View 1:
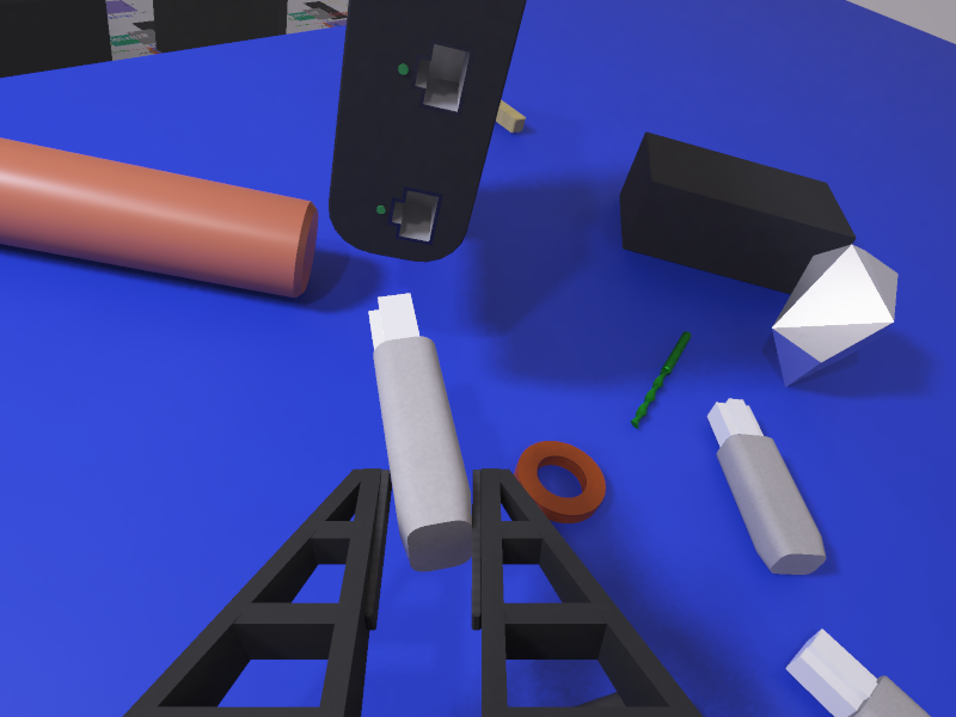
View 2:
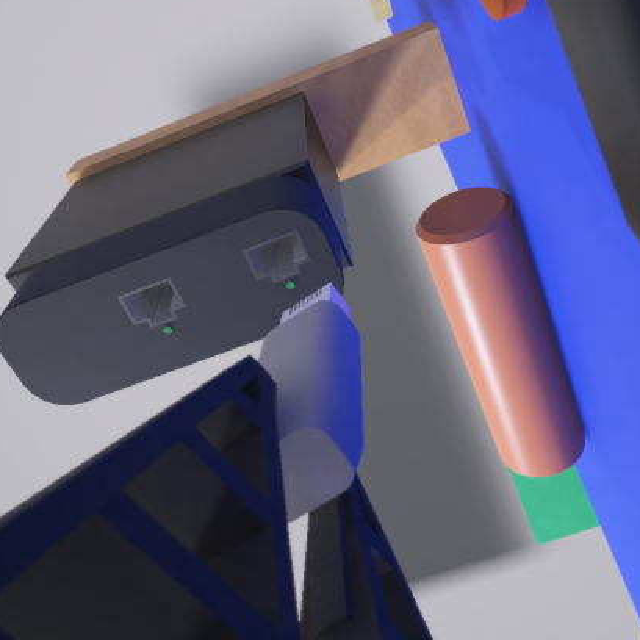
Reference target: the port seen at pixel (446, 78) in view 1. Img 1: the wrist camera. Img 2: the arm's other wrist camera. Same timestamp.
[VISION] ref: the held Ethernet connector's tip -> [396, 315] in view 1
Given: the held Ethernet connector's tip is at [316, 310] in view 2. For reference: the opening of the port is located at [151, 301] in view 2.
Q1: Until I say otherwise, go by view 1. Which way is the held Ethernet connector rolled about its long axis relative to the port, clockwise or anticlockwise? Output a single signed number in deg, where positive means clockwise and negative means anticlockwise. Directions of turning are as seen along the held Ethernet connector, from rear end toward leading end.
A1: -13
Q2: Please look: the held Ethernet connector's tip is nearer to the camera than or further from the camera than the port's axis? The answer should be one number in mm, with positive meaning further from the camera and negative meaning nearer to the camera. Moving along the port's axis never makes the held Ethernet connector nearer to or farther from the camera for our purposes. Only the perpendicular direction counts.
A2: 40.2
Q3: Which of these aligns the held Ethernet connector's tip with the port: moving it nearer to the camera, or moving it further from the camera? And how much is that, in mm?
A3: 40.2 mm nearer
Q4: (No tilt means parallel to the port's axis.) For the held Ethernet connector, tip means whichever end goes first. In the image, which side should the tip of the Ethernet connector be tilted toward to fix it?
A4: Right
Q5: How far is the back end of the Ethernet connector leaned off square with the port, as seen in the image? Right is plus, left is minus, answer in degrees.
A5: 12°
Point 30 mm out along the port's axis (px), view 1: [440, 147]
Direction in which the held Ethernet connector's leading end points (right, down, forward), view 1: [-0.21, -0.69, 0.69]
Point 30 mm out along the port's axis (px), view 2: [124, 382]
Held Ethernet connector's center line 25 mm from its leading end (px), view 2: [308, 367]
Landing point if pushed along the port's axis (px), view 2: [312, 248]
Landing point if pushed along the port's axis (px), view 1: [405, 245]
